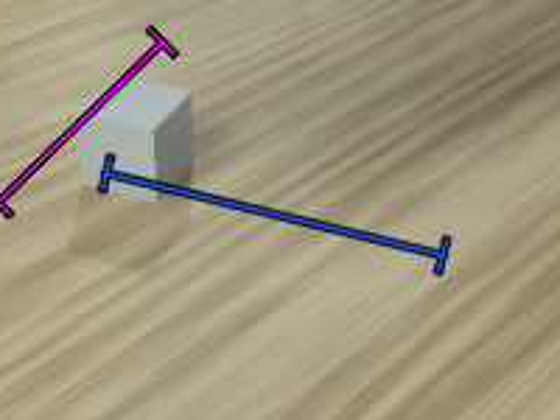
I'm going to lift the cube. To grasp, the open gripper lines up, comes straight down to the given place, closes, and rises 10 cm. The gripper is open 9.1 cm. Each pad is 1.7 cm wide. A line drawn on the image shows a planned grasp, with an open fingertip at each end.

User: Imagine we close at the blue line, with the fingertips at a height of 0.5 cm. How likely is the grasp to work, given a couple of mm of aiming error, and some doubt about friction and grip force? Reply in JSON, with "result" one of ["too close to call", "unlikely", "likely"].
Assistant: {"result": "unlikely"}
